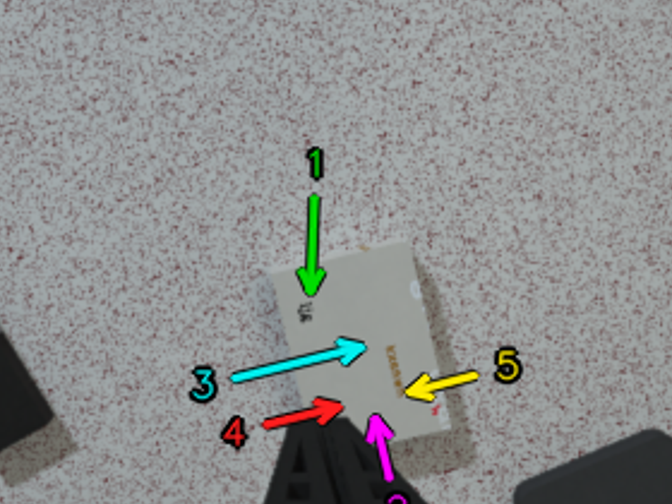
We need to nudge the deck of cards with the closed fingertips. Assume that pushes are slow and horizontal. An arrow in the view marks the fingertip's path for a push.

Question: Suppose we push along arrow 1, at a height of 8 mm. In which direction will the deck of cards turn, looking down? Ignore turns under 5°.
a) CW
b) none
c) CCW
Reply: c

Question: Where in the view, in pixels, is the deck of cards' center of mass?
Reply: (359, 347)

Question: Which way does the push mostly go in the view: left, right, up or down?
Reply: down
